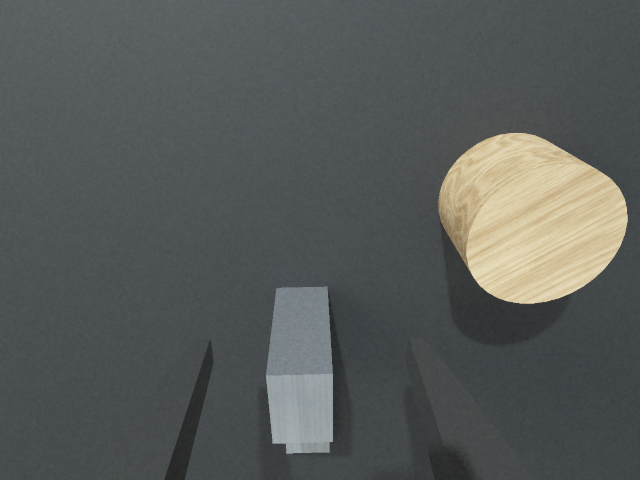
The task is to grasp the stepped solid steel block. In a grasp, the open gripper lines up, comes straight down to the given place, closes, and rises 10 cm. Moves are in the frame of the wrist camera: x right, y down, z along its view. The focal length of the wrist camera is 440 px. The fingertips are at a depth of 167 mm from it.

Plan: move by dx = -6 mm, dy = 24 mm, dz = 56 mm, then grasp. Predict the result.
It's held firmly, and lifts cleanly.
